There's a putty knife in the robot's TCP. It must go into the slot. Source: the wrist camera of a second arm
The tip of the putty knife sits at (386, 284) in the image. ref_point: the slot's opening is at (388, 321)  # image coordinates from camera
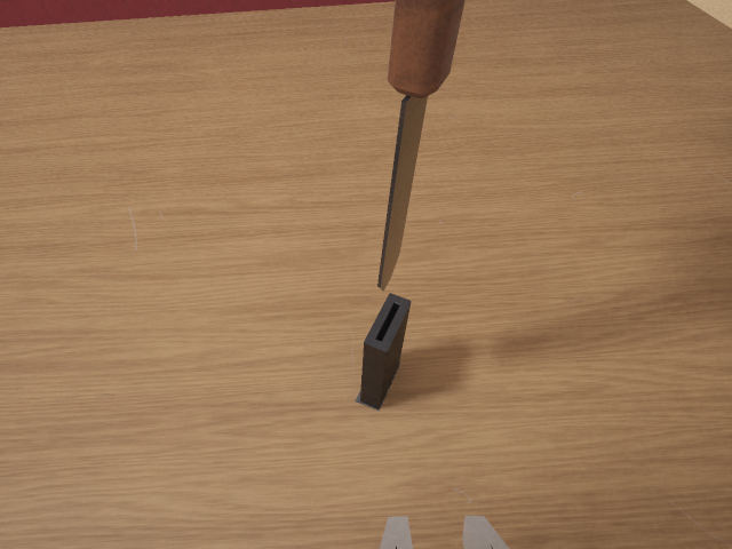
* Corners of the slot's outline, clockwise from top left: (394, 302), (399, 304), (381, 340), (376, 338)
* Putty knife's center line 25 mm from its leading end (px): (395, 230)
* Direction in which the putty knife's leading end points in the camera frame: [-0.06, 0.64, 0.77]
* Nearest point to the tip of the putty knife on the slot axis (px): (393, 286)
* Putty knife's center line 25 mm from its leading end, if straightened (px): (392, 230)
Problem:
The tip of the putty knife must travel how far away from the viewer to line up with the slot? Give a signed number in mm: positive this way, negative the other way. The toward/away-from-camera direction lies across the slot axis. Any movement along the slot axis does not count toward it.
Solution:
-0.5
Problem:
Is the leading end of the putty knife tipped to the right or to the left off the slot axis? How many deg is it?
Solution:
1.4° left
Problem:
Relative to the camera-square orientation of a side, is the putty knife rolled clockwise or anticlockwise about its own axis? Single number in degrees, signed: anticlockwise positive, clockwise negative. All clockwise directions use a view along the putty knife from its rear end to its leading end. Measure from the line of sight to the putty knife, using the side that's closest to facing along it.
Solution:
-15.5
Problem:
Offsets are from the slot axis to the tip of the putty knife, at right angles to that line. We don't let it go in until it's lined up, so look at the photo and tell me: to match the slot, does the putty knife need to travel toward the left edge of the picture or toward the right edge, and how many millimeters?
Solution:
Toward the right edge, 2.2 mm
